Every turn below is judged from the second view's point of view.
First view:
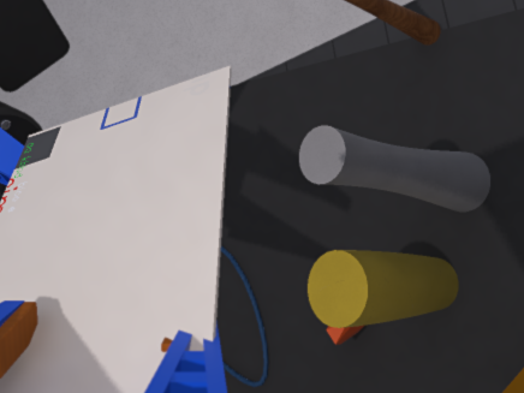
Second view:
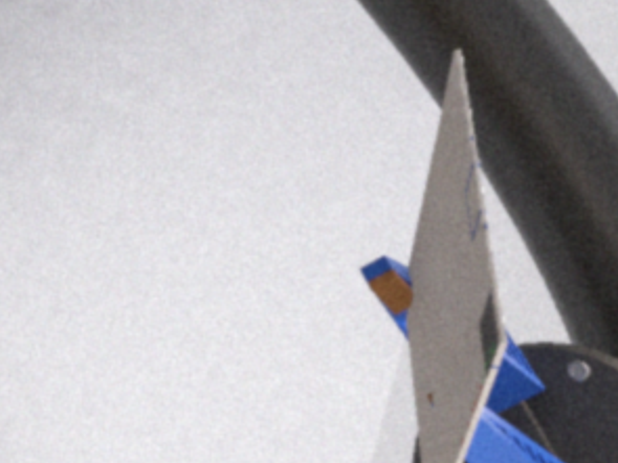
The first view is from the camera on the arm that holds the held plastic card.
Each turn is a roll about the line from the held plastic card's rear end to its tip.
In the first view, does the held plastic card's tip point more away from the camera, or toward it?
away

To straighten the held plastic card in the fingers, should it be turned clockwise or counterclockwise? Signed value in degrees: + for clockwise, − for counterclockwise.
-20
